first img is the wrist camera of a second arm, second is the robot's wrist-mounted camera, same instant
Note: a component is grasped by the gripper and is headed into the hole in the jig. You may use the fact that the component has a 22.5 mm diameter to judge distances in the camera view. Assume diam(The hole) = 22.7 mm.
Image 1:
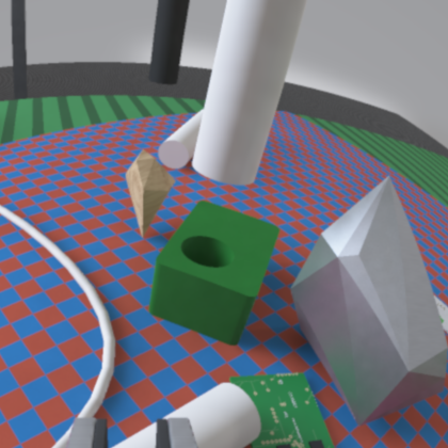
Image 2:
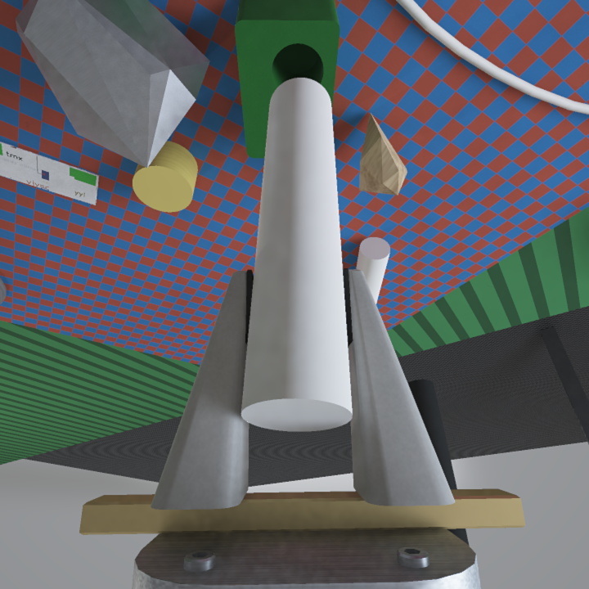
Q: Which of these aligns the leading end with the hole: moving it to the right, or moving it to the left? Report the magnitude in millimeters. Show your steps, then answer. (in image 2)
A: Leading end at (300, 109), hole at (297, 72)
Gap along the axis ≈ 39.9 mm
Pushed straight in, it lands at (298, 57)
Its miss has a component of 1.2 px to the right
Scale that way ≈ 2.34 px/mm
Offset = 1.2 / 2.34 = 0.5 mm
Answer: Left, 0.5 mm
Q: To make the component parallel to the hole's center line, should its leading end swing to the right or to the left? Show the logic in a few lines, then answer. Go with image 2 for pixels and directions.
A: Leading end at (300, 109)
50 mm back along its center line: (299, 205)
If it were straight, that would be at (304, 203)
The difference has a component of 5.3 px to the left
At about 3.45 px/mm, that's 5.3 / 3.45 = 1.5 mm
Its back end leans asin(1.5 / 50) = 2° that way, so its leading end points to the right
Answer: Left
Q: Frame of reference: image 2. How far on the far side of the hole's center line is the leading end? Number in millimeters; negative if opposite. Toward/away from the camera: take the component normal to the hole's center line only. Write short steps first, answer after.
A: Image 2: leading end at (300, 109), hole at (297, 72)
Image 1: leading end at (223, 170), hole at (207, 250)
Let g be the gap along the axis, d the offset away from image 2's camera, and s the offset to the right in image 2
s ≈ 0.5 mm
In image 2 it looks 11.7 mm out along the axis: 0.42 g + 0.91 d = 11.7
In image 1 it looks 30.1 mm out along the axis: 0.83 g + 0.55 d + 0.05 s = 30.1
Solving: g = 39.9 mm, d = -5.6 mm
Answer: -5.6
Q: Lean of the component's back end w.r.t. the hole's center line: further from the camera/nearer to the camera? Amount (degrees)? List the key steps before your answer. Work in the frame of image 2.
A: If it were straight, the component would be seen about 29° from end-on
It's seen about 30° from end-on
Its back end leans 30 - 29 = 1° further from the camera, so its leading end points nearer to the camera
Answer: Further, 1 degree
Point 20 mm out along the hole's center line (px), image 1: (217, 210)
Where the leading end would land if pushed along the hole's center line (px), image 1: (203, 257)
